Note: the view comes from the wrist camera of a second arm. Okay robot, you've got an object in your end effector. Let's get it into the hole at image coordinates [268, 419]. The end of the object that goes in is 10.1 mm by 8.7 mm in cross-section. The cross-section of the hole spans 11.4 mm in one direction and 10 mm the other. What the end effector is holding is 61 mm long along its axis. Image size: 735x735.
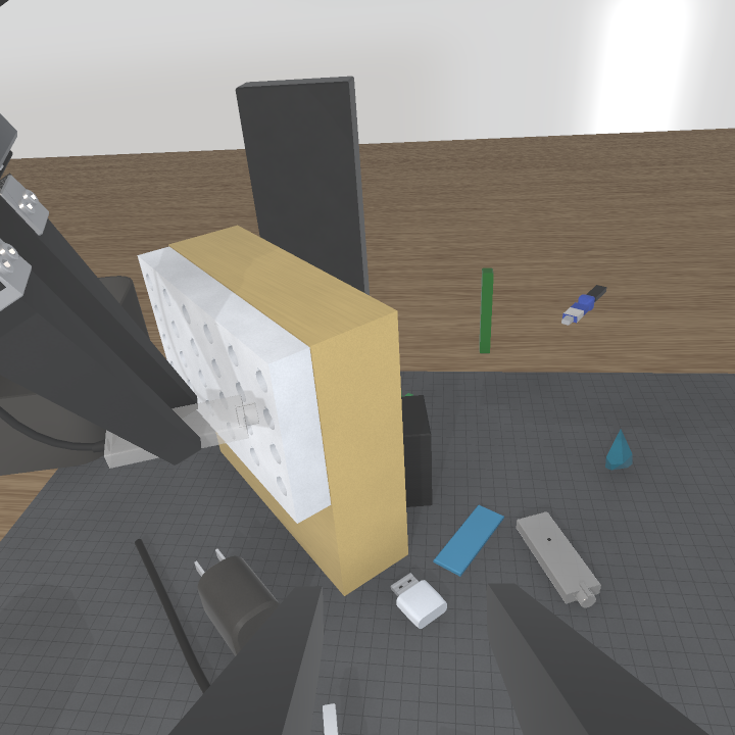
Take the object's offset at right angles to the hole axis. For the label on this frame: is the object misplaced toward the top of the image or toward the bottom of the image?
Top

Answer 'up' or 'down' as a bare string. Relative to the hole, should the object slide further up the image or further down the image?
down

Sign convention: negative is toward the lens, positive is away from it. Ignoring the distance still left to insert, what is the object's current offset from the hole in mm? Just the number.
-8

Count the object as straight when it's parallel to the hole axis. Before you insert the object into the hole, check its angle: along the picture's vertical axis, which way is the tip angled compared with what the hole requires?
Down

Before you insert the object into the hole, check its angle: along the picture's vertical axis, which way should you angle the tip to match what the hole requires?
Up

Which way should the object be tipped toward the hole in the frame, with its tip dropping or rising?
rising

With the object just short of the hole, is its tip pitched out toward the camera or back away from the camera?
Out toward the camera

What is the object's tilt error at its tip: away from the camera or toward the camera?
The tip is off by 18° toward the camera.
